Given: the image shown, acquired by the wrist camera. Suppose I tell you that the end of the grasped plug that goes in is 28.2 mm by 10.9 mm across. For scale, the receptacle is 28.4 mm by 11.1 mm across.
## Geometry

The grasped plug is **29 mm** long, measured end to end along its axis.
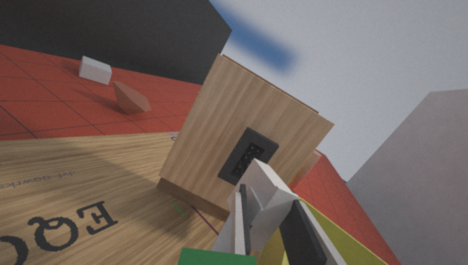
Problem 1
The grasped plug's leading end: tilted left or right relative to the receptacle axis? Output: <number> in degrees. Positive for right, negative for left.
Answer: -16
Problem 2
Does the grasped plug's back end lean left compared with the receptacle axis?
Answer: no
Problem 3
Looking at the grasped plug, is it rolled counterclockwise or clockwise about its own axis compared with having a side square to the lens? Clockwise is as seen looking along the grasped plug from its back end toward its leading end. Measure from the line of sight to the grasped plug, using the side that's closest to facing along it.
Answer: counterclockwise
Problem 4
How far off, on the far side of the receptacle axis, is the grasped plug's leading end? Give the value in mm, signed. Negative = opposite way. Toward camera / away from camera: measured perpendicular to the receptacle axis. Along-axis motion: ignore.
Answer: 0.0
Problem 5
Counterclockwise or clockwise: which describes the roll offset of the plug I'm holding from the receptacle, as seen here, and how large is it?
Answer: Clockwise, 2°.
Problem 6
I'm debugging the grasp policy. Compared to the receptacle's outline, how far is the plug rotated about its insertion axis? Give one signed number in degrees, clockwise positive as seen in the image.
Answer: 2°
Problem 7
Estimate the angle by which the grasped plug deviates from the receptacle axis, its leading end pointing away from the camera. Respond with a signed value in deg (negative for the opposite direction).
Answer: -1
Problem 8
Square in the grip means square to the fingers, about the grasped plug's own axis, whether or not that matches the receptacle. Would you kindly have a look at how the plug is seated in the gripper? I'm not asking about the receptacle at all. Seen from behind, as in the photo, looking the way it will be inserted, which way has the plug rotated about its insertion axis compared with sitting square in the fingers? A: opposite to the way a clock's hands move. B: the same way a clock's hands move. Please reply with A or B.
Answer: B
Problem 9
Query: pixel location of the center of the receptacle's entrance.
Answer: [247, 162]
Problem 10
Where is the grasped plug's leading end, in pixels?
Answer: [248, 182]
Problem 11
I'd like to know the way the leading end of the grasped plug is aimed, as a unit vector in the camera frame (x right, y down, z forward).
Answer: [-0.23, -0.30, 0.93]
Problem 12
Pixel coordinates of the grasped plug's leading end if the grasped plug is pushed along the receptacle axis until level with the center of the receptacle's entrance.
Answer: [247, 162]
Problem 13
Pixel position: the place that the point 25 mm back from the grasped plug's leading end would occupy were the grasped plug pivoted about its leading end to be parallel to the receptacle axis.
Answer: [249, 216]
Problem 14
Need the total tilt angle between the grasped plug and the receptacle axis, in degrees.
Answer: 16°
